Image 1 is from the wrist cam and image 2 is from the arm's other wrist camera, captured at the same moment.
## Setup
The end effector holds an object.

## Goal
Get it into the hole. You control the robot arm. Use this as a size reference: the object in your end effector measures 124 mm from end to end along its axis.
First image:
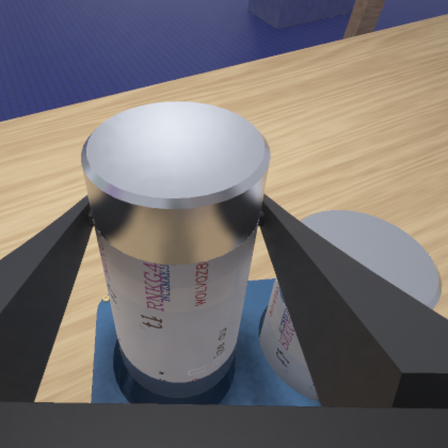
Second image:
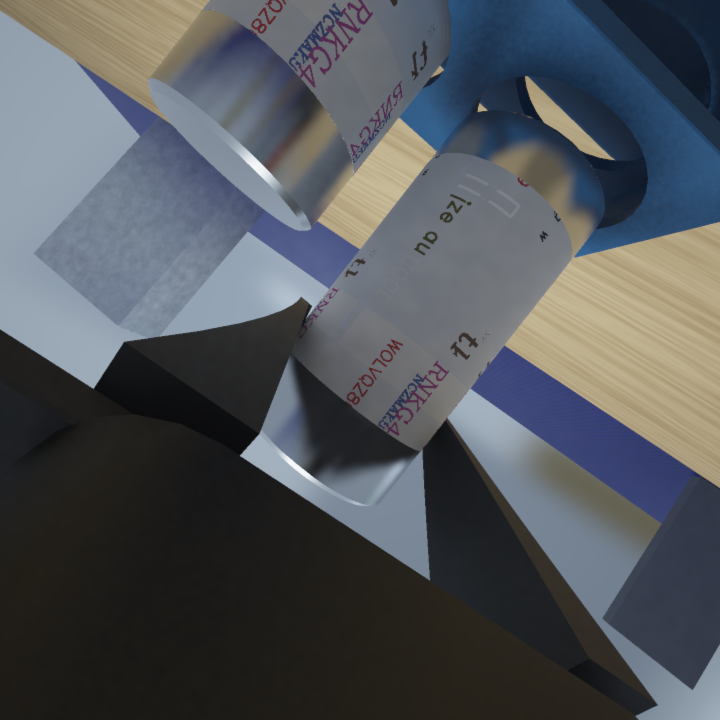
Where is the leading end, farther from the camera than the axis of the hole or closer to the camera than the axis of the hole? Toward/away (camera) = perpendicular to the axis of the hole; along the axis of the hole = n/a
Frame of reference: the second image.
farther
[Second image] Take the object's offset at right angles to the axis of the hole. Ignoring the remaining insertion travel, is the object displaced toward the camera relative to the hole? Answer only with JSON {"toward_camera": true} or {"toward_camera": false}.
{"toward_camera": false}
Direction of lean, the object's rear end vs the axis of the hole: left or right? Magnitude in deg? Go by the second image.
0°
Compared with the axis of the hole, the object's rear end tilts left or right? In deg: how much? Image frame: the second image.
0°
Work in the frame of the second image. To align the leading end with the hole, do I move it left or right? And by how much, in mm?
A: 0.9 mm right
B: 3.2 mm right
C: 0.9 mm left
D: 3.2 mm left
B
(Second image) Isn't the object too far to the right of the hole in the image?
No
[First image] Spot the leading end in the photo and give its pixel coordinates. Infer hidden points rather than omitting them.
[177, 339]
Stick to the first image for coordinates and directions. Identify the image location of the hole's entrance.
[174, 354]
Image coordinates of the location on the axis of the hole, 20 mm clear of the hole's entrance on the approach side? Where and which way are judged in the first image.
[173, 334]
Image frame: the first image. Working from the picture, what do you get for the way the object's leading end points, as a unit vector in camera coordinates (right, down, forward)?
[0.03, 0.77, 0.64]
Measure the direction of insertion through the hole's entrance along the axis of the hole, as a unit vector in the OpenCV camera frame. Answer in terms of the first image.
[0.02, 0.77, 0.64]
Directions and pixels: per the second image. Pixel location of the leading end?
[523, 179]
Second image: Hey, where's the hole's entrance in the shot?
[546, 164]
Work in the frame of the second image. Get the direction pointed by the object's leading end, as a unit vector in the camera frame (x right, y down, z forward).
[0.62, -0.79, -0.01]
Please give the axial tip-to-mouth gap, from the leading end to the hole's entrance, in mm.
6.3 mm
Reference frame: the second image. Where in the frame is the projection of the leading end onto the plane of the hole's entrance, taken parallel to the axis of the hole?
[533, 165]
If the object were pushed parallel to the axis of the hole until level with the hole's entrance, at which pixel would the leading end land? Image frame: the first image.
[177, 345]
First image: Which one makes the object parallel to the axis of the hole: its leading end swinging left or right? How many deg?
0°
